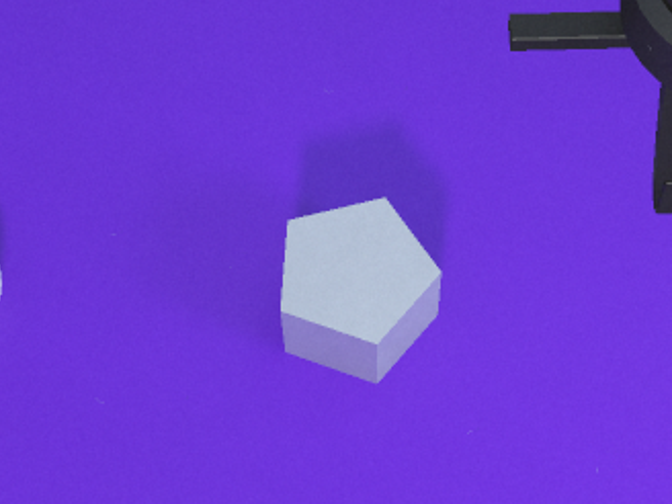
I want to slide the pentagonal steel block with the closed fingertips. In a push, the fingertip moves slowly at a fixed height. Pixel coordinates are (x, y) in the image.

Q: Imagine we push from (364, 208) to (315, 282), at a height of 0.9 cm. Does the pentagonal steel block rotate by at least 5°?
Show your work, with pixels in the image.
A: In the image, it goes mostly down.
The center of mass is at (354, 290). Projected to the push's height, it's at (355, 302).
The push's line passes left of the center of mass.
Pushing down, left of the center of mass, turns it counterclockwise.
Answer: Yes
